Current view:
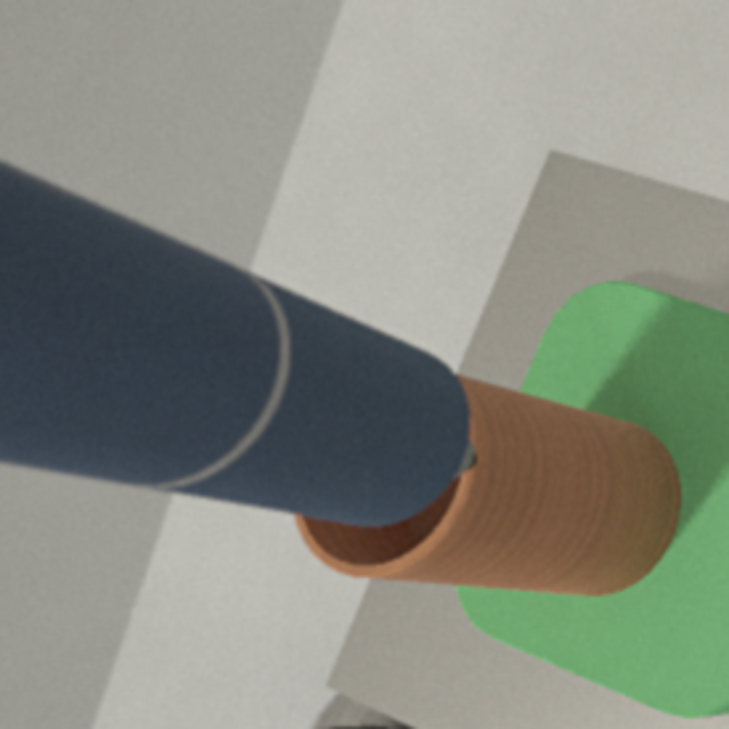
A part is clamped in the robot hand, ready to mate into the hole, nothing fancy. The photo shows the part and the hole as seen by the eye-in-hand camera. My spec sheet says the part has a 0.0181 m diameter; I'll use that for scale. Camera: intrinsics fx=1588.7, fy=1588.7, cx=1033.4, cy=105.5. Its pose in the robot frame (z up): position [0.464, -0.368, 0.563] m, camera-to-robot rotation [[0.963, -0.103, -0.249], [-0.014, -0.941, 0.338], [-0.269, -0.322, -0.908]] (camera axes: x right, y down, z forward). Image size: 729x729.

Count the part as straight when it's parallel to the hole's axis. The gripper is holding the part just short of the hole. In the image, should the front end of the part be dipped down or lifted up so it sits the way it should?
up
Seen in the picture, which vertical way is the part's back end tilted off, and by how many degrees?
Up, 2°
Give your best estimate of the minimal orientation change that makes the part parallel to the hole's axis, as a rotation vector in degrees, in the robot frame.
[-1, -13, 0]
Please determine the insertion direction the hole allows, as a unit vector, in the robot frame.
[0.00, 0.00, -1.00]
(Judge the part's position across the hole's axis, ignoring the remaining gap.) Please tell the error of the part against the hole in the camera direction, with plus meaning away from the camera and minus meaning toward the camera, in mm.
-14 mm
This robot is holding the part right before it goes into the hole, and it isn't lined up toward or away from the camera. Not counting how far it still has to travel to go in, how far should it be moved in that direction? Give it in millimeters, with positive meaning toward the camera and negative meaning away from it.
-14 mm
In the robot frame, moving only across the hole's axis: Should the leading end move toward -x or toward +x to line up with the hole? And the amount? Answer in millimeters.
14 mm -x
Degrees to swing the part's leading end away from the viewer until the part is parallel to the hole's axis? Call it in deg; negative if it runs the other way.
-13
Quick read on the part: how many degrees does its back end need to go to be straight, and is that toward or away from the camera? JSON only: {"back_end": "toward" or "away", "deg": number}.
{"back_end": "away", "deg": 13}
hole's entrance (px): [380, 466]
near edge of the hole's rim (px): [459, 482]
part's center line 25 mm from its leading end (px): [373, 431]
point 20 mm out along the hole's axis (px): [259, 445]
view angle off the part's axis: 23°
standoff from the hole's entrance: 2 mm
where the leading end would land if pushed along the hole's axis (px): [482, 463]
